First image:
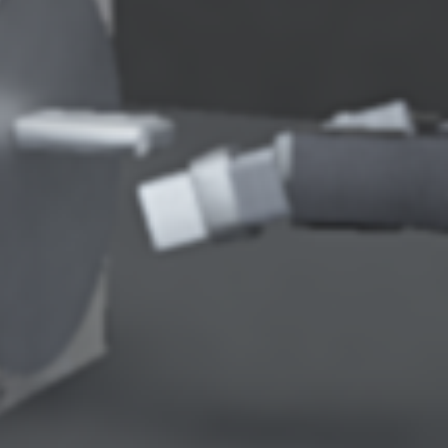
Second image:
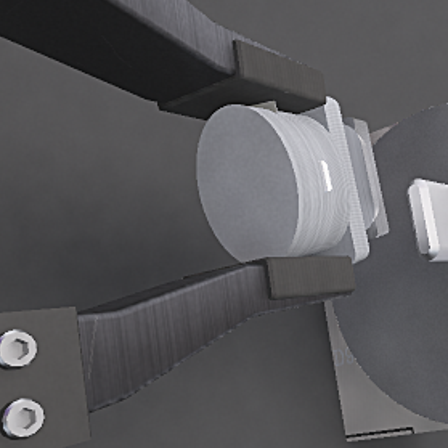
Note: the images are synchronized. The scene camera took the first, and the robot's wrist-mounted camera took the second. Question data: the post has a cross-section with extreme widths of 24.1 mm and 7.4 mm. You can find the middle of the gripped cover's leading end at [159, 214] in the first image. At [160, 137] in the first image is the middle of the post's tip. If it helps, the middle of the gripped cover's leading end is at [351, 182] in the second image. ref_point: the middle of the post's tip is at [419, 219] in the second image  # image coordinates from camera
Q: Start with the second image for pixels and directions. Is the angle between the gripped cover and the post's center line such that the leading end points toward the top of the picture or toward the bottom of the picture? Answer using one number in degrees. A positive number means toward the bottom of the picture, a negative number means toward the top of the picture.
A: -4
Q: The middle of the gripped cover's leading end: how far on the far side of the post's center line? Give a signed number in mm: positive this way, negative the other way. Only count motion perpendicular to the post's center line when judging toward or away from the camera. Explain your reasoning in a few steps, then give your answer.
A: The second image: leading end at [351, 182], post at [419, 219]
The first image: leading end at [159, 214], post at [160, 137]
Let g be the gap along the axis, d the offset away from the second image's camera, and s the offset downward in the second image
s ≈ -7.7 mm
In the second image it looks 20.7 mm out along the axis: 0.54 g + 0.84 d + 0.03 s = 20.7
In the first image it looks 1.0 mm out along the axis: 0.94 g - 0.08 d + 0.34 s = 1.0
Solving: g = 5.7 mm, d = 21.3 mm
Final answer: 21.3
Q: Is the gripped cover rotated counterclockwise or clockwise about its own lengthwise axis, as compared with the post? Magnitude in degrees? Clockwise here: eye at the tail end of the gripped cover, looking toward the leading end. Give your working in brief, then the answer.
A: Across its leading end, its midline runs from [339, 125] to [363, 238]
Matched to the post, that would run from [335, 126] to [366, 237]
So it's rolled about 4° clockwise
Final answer: clockwise, 4 deg
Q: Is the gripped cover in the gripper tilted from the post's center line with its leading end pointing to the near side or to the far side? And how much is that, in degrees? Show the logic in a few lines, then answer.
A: If it were straight, the gripped cover would be seen about 39° from end-on
It's seen about 18° from end-on
Its tail end leans 39 - 18 = 21° to the near side, so its leading end points to the far side
Final answer: far side, 21 deg
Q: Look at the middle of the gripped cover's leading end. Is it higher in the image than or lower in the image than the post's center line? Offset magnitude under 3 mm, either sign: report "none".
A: higher
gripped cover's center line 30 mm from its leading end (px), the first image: [277, 181]
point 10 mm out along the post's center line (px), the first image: [198, 140]
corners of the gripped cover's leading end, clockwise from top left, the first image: [138, 186], [161, 178], [179, 241], [157, 253]
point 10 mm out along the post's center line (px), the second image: [399, 216]
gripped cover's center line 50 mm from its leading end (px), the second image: [278, 185]
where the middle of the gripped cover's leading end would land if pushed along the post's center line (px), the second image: [363, 184]
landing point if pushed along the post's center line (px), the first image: [138, 213]
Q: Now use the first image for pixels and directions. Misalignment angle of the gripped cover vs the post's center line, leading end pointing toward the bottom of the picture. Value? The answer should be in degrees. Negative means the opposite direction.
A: 20
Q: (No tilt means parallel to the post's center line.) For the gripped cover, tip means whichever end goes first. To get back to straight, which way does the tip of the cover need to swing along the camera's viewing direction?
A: Away from the camera
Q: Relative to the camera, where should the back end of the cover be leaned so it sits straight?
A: Toward the camera
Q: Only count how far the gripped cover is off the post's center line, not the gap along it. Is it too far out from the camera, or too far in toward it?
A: Too far in toward the camera, 12.0 mm.
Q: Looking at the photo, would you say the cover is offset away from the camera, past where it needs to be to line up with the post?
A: No
